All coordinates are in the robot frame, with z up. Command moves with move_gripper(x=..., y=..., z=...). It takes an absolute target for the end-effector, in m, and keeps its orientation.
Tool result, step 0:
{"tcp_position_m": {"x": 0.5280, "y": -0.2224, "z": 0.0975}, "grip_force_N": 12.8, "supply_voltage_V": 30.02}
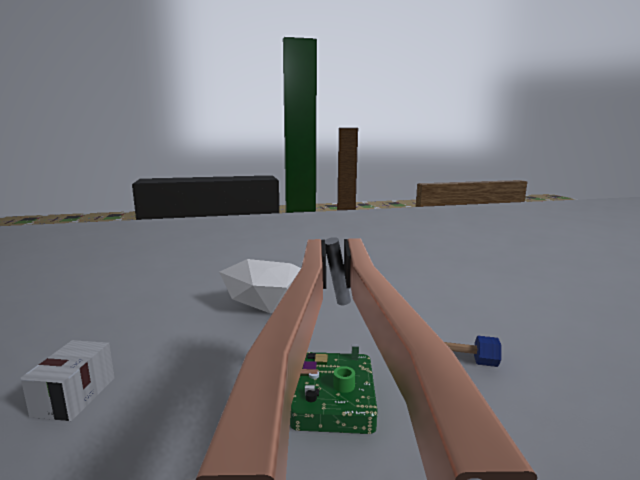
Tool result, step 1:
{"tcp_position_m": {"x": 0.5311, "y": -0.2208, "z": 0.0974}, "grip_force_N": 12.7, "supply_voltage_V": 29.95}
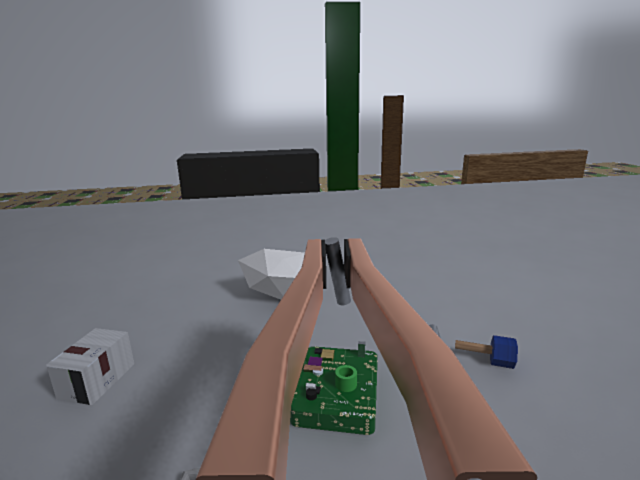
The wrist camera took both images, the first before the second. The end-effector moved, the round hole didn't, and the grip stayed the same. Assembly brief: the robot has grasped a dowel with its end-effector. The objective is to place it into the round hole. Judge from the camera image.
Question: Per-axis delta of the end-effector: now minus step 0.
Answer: {"x": 0.0031, "y": 0.0016, "z": -0.0001}
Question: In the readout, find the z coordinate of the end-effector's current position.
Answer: 0.0974 m
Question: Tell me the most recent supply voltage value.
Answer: 29.95 V
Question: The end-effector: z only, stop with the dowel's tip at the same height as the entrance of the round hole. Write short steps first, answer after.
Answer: Now at {"x": 0.5311, "y": -0.2208, "z": 0.0974}
Move by {"x": 0.0000, "y": 0.0000, "z": -0.0387}
x: 0.5311 + 0.0000 = 0.5311
y: -0.2208 + 0.0000 = -0.2208
z: 0.0974 - 0.0387 = 0.0587
=> move_gripper(x=0.5311, y=-0.2208, z=0.0587)
